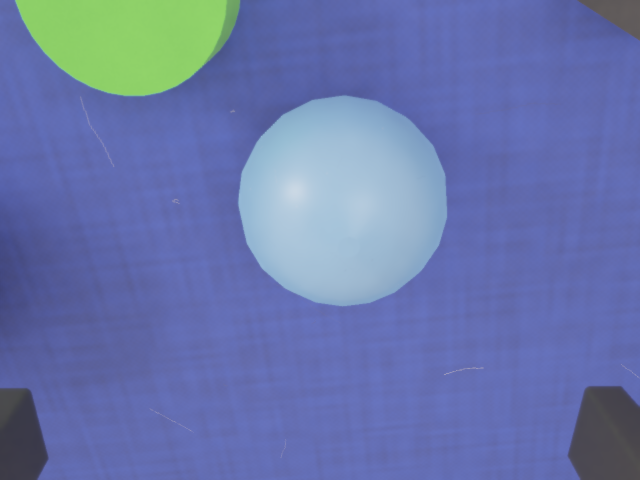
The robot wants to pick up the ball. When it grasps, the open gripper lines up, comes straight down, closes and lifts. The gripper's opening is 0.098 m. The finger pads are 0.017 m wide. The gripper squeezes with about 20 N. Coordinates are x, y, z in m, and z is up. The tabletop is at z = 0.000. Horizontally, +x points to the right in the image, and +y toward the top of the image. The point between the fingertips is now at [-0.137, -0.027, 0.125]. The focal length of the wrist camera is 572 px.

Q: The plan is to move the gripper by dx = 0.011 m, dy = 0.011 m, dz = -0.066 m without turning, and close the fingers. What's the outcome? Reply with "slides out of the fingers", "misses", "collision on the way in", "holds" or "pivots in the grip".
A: slides out of the fingers

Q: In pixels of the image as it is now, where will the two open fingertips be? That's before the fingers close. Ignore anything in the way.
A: [172, 225] and [521, 226]
